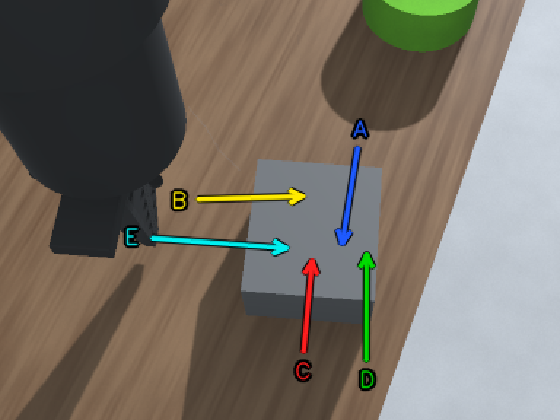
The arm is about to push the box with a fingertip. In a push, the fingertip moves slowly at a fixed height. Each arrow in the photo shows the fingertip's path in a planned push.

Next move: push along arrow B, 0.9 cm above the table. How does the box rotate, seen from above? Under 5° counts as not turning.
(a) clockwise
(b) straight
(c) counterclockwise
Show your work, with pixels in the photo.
The push goes from (198, 199) to (302, 196).
In the photo, it goes mostly right.
The center of mass is at (313, 241). Projected to the push's height, it's at (313, 246).
The push's line passes above the center of mass.
Pushing right, above the center of mass, turns it clockwise.
Answer: a
